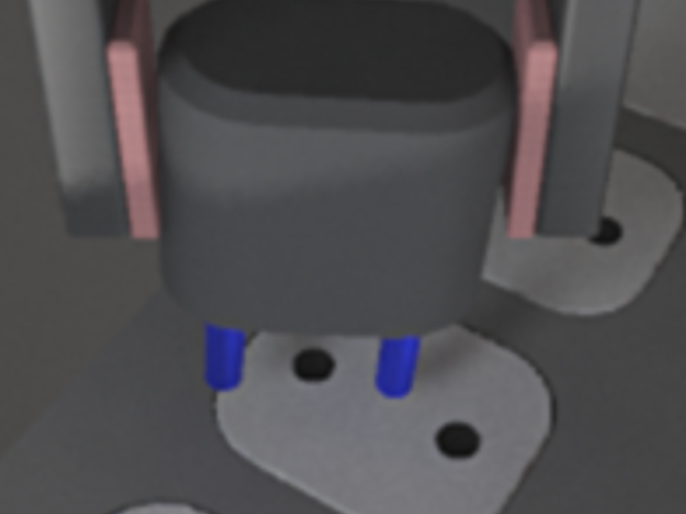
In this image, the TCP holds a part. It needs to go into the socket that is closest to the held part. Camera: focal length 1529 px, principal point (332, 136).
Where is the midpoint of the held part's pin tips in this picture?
(308, 382)
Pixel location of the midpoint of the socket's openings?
(384, 402)
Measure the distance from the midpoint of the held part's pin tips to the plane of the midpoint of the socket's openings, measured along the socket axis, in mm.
2.5
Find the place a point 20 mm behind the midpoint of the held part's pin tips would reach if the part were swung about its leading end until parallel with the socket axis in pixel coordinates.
(303, 267)
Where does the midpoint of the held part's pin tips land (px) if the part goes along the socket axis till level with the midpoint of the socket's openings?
(309, 395)
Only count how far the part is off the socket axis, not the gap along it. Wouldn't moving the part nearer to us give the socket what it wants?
Yes
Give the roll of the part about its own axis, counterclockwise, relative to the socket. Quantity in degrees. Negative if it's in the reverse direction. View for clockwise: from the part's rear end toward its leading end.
33
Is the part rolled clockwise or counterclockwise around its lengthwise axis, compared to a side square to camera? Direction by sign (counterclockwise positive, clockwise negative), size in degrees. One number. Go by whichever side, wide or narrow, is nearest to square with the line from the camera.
4
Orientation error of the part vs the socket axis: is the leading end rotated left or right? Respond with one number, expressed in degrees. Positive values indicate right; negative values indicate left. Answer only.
-5
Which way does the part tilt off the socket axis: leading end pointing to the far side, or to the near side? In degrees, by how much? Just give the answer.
3 degrees to the near side
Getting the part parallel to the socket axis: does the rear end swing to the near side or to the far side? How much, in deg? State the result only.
3 degrees to the near side
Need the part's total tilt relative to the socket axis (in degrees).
6
